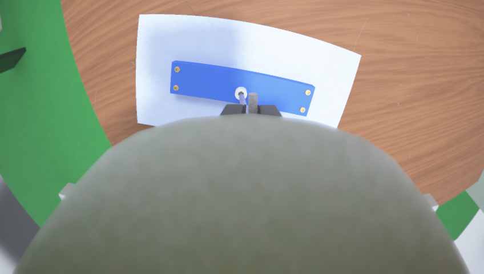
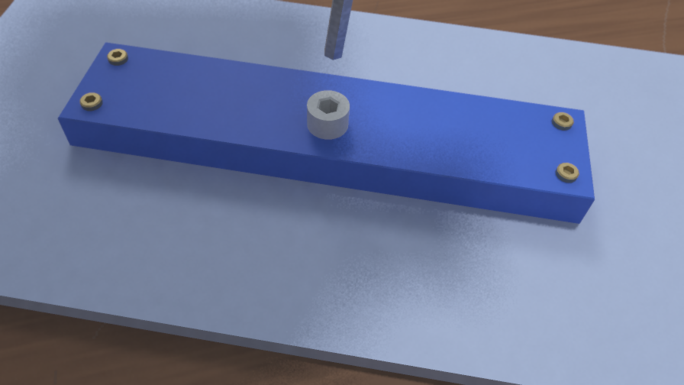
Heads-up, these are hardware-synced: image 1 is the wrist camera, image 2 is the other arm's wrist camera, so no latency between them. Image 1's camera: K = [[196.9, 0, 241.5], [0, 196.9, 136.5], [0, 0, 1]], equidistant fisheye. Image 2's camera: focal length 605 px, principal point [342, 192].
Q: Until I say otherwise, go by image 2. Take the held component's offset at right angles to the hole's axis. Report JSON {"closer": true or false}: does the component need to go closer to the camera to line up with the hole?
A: {"closer": true}

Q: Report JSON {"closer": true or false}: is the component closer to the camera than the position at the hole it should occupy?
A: {"closer": false}

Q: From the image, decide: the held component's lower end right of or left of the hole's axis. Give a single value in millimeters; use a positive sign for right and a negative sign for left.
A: 0.5

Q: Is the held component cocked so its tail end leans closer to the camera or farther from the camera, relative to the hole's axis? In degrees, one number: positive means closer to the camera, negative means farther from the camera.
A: 1

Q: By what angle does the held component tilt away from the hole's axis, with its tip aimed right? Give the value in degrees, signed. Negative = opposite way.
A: -6

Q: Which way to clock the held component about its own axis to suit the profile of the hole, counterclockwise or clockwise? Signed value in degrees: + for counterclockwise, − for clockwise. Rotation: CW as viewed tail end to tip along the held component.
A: -10
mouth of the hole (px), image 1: [240, 94]
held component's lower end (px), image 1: [241, 96]
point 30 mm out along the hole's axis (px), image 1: [239, 108]
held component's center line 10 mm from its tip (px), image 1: [242, 101]
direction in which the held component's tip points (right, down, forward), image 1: [-0.08, -0.50, 0.86]
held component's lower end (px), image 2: [332, 54]
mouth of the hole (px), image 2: [328, 105]
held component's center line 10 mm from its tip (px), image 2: [340, 12]
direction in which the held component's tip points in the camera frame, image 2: [-0.15, 0.59, 0.80]
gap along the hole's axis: 11.9 mm
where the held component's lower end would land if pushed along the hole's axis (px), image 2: [331, 98]
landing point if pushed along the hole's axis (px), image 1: [241, 91]

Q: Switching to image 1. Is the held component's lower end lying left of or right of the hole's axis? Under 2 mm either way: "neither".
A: neither

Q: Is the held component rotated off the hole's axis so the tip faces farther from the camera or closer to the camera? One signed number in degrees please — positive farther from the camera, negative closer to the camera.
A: -1
